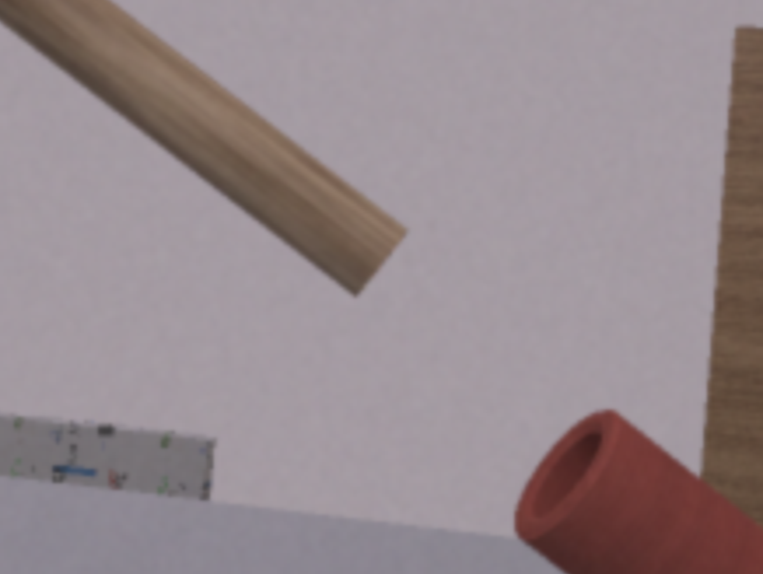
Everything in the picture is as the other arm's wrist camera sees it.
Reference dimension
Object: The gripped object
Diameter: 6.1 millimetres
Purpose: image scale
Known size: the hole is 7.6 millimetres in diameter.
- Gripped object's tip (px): x=382, y=264
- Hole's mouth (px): x=562, y=470
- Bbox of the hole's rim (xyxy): [527, 427, 597, 514]
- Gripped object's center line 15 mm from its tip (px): x=214, y=134
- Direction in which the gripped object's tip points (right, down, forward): [0.79, 0.61, -0.04]
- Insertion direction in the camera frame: [0.77, 0.61, 0.15]
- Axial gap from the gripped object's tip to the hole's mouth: 19.0 mm
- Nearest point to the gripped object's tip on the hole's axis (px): x=354, y=308
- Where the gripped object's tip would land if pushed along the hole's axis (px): x=585, y=424
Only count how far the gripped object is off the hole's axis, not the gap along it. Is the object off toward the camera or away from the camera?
away from the camera
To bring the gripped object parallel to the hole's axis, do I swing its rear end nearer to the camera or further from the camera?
Nearer
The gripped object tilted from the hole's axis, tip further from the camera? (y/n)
No
